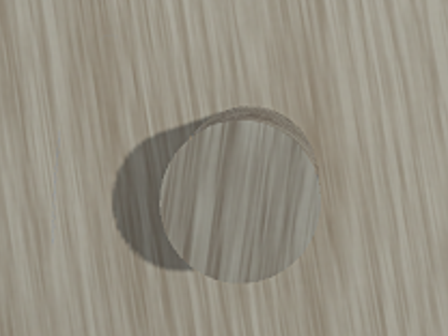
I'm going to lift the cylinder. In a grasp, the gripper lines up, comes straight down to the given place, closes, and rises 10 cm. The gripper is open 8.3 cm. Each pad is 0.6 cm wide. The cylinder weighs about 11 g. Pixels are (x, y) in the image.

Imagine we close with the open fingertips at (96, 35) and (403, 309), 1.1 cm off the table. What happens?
It's held firmly, and lifts cleanly.
